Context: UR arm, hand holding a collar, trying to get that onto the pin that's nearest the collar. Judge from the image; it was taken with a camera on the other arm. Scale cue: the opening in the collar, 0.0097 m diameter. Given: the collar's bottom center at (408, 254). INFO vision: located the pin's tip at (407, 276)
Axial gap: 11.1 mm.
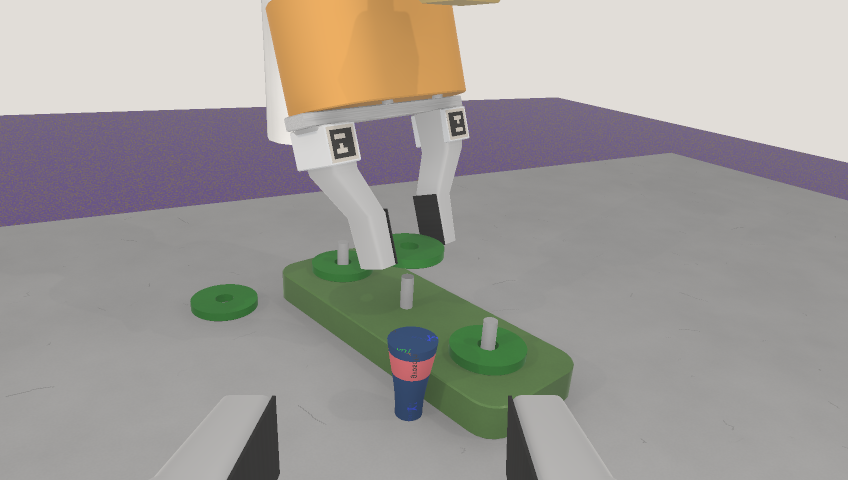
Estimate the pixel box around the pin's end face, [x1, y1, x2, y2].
[401, 273, 414, 279]
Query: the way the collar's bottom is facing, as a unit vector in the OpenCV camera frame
[-0.06, 0.93, 0.37]
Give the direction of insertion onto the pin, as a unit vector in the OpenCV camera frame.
[-0.06, 0.93, 0.37]
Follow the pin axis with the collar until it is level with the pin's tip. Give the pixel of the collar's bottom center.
(407, 275)
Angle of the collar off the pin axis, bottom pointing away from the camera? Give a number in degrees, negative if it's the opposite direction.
0
